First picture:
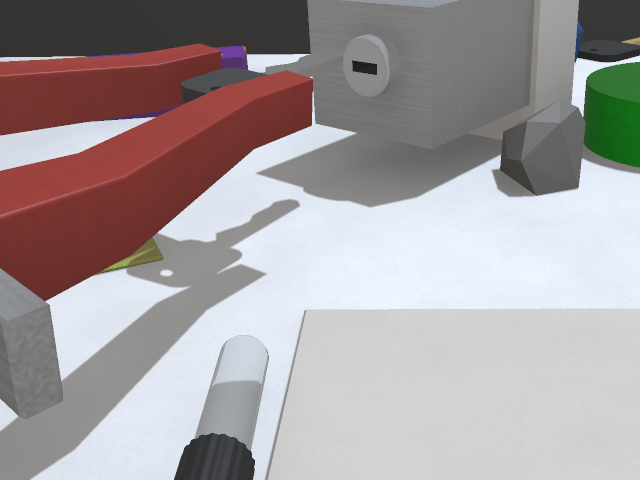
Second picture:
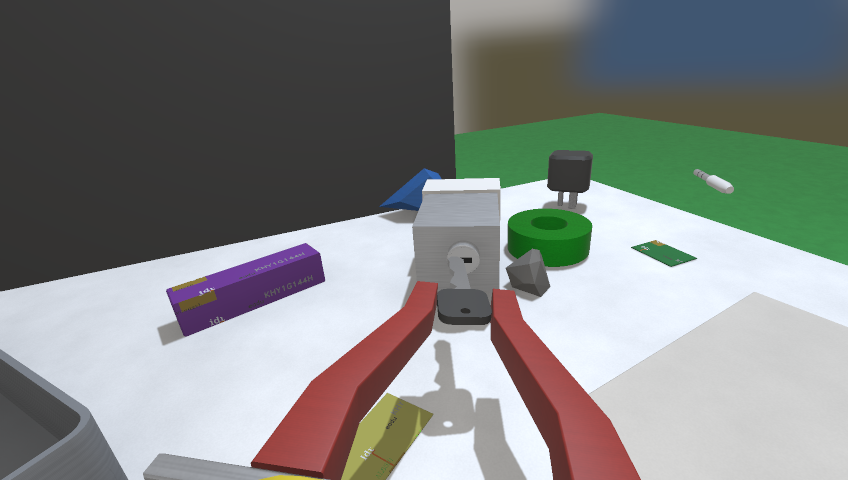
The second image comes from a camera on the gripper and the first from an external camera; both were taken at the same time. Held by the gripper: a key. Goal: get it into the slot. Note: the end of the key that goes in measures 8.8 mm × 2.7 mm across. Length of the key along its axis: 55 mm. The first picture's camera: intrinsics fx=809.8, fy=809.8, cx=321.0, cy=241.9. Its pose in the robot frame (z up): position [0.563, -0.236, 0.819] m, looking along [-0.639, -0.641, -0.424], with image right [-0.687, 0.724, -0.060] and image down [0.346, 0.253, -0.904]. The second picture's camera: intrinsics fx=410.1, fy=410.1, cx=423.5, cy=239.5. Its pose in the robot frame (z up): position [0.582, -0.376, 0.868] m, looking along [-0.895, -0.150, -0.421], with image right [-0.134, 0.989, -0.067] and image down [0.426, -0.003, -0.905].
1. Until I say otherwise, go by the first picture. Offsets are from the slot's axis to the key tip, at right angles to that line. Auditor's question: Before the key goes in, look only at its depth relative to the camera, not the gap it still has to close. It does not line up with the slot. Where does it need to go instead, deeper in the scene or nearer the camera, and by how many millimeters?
Nearer the camera, 3 mm
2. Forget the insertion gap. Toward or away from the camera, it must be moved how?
Toward the camera
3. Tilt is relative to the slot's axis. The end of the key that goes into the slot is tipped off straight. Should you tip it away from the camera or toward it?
toward
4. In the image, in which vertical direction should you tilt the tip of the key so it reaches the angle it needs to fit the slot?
Down
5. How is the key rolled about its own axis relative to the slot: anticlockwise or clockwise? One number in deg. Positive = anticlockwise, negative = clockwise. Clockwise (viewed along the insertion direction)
-6
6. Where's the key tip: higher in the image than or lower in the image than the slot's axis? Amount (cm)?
0.6 cm higher
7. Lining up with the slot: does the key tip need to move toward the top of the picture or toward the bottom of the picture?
down
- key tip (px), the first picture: (335, 55)
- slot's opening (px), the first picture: (364, 67)
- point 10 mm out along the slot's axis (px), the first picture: (341, 75)
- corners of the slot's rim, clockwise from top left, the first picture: (352, 60), (376, 64), (377, 75), (352, 71)
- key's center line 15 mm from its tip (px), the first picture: (305, 65)
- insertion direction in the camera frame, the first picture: [0.69, -0.35, 0.64]
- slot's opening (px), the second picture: (463, 260)
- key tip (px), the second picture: (453, 258)
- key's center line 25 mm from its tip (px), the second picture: (458, 283)
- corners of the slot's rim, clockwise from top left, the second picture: (454, 257), (471, 257), (471, 262), (454, 262)
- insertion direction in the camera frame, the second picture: [0.13, -0.43, 0.89]
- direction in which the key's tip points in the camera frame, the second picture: [-0.02, -0.40, 0.91]
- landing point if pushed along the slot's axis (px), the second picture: (454, 252)
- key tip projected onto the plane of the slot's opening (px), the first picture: (352, 50)
